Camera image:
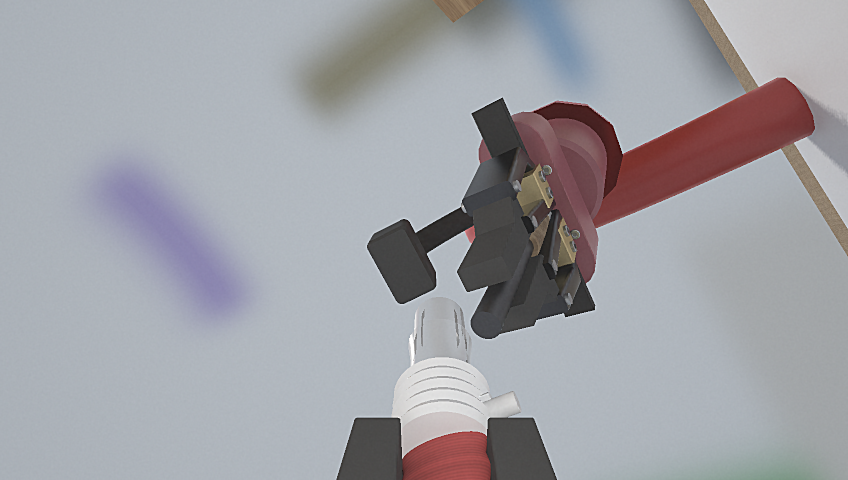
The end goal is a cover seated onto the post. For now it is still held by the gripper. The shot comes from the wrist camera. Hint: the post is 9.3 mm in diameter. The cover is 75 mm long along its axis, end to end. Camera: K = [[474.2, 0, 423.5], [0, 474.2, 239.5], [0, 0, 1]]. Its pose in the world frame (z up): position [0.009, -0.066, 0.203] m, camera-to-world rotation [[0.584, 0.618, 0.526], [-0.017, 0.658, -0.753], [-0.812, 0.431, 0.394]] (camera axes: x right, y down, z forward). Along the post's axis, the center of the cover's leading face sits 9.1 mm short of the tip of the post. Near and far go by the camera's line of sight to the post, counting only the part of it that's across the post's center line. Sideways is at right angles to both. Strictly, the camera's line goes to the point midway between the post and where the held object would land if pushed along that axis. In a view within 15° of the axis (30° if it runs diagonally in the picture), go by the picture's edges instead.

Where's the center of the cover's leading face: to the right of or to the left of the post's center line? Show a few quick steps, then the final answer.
Leading end at (439, 317), post at (485, 325)
Gap along the axis ≈ 9.1 mm
Pushed straight on, it lands at (449, 301)
Its miss has a component of 43.1 px left
Scale that way ≈ 3.44 px/mm
Offset = 43.1 / 3.44 = 12.5 mm
=> Left
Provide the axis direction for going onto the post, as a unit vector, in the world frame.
[0.43, -0.90, -0.11]
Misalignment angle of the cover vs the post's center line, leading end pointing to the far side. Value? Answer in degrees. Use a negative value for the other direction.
+9
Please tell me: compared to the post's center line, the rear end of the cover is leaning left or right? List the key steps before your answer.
Leading end at (439, 317)
50 mm back along its center line: (444, 465)
If it were straight, that would be at (352, 453)
The difference has a component of 86.2 px right
At about 5.49 px/mm, that's 86.2 / 5.49 = 15.7 mm
Its rear end leans asin(15.7 / 50) = 18° that way, so its leading end points left
=> Right
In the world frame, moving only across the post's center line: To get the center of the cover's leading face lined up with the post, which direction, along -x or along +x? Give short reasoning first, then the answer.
Move right ≈ 12.5 mm, along [0.72, 0.41, -0.56]
Move to the far side ≈ 0.9 mm, along [0.55, 0.16, 0.82]
x: 12.5 × 0.72 + 0.9 × 0.55 = 9.5 mm
=> +x
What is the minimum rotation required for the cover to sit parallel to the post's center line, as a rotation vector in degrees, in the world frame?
[16, 6, 10]
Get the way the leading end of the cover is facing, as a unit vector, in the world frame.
[0.26, -0.95, 0.19]
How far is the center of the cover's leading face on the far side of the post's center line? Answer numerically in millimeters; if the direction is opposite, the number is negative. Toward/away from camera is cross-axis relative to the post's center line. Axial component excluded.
-0.9
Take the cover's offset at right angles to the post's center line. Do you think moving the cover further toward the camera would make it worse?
Yes
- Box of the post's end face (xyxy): [470, 311, 501, 339]
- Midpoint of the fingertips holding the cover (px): (443, 452)
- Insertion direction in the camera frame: [0.36, -0.37, 0.86]
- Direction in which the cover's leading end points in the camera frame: [0.01, -0.38, 0.92]
